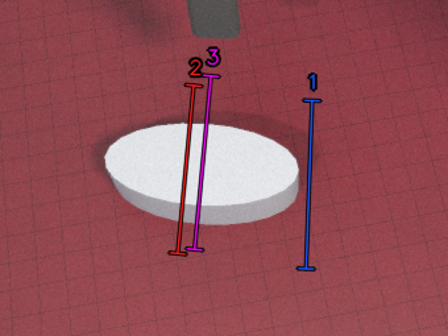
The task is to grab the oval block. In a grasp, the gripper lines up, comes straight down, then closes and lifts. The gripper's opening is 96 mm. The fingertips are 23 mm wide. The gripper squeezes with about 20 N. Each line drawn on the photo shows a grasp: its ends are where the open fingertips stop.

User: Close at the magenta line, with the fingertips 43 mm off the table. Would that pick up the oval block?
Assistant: No.
